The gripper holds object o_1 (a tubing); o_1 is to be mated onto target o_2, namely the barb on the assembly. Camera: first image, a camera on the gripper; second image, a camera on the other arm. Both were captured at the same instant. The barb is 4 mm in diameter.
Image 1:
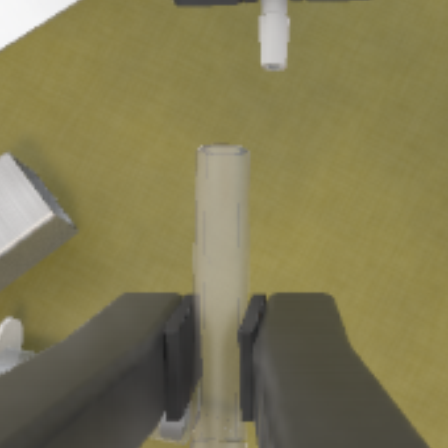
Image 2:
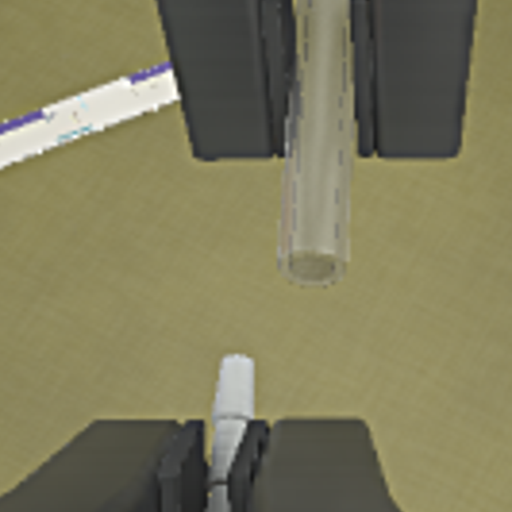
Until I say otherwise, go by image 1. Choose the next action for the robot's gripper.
Shift the tubing 6.4 mm right and 1.0 mm to the near side. Then guide it straight on.

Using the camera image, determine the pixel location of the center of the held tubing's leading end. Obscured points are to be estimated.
[223, 150]

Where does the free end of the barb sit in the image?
[273, 66]

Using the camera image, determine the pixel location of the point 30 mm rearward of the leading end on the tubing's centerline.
[219, 383]

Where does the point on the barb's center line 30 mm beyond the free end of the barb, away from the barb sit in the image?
[271, 296]

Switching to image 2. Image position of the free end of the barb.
[238, 363]

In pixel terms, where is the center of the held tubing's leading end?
[311, 269]

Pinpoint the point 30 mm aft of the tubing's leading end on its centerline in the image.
[326, 37]

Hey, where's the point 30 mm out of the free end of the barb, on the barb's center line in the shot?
[259, 115]

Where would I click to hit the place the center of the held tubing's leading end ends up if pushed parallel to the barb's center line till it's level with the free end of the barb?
[305, 365]

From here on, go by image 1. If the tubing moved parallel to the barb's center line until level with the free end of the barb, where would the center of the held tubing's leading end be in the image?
[224, 67]
